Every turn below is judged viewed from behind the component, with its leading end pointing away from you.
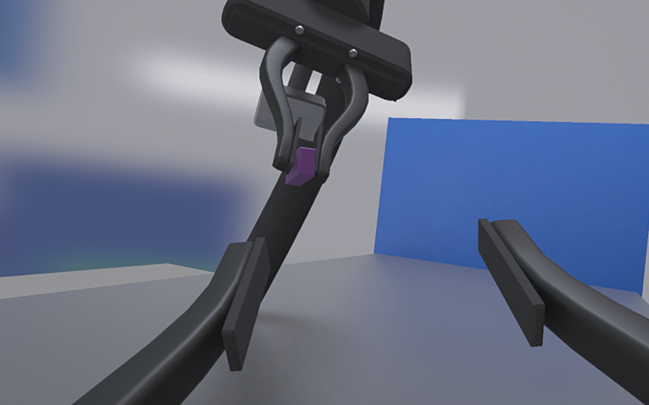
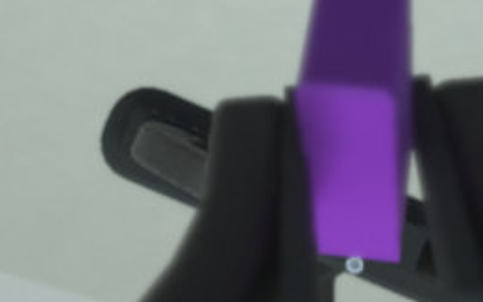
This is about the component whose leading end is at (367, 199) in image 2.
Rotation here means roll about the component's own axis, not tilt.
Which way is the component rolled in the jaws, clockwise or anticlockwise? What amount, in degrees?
clockwise, 12 degrees

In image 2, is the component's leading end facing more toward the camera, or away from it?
away

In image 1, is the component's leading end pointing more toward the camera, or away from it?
toward
